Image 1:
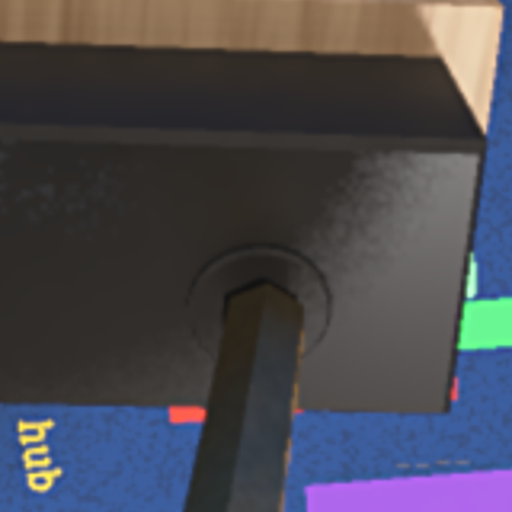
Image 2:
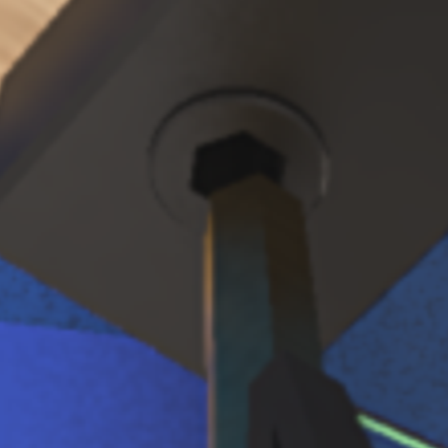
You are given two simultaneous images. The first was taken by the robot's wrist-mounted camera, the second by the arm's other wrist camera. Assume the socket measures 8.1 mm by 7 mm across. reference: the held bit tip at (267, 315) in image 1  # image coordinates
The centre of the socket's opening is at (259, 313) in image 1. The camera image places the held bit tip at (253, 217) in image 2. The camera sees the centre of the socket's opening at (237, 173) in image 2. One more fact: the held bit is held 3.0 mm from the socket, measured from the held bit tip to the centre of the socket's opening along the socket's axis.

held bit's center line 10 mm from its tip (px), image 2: (259, 301)
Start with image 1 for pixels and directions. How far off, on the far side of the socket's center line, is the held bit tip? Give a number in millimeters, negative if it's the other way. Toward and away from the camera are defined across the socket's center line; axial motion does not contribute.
-1.9
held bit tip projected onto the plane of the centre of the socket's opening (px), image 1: (265, 296)
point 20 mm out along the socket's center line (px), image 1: (272, 469)
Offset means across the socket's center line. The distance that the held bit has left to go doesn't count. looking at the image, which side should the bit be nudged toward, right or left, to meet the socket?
left
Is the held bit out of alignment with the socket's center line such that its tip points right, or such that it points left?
right
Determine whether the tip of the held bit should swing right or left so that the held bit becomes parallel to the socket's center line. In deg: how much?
9.6° left
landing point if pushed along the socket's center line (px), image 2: (254, 189)
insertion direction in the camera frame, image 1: [-0.02, -0.33, 0.94]
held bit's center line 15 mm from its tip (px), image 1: (246, 437)
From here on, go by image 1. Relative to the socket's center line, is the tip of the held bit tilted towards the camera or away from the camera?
towards
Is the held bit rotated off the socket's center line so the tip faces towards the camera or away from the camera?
towards
